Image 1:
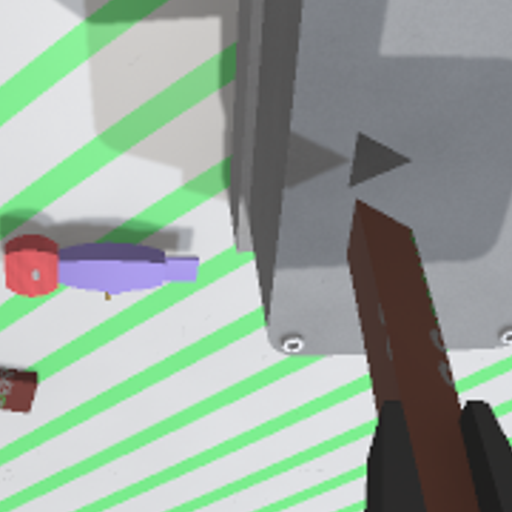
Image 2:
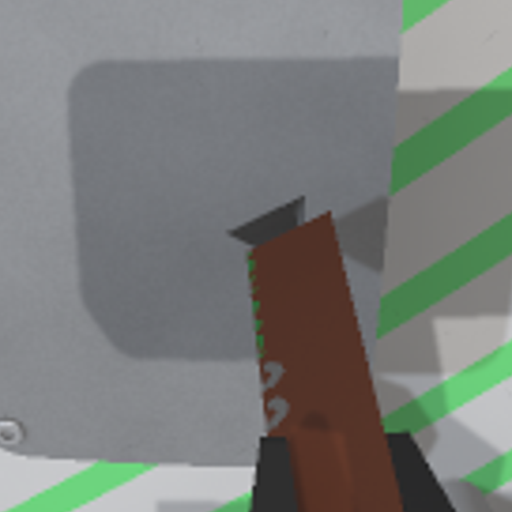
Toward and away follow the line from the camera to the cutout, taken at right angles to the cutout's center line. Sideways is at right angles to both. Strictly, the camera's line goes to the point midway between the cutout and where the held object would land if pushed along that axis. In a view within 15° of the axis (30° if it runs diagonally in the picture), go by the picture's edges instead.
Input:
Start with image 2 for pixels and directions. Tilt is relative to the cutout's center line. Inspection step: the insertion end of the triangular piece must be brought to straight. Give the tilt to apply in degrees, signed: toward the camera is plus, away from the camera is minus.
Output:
-4°
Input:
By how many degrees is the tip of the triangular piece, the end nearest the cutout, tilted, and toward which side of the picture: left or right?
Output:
3° to the left
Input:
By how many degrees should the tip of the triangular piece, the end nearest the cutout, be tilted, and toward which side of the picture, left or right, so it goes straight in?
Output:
3° to the right
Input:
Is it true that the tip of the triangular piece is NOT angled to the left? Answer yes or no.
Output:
no
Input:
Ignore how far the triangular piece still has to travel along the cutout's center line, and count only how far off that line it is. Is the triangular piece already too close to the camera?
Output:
Yes
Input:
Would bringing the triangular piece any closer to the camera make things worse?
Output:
Yes
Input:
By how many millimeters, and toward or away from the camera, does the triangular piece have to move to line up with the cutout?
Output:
3.9 mm away from the camera.
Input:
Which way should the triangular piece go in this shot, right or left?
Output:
It should go left.
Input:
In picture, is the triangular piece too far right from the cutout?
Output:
Yes
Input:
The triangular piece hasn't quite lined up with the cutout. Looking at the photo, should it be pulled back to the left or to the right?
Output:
It should be pulled back to the left.
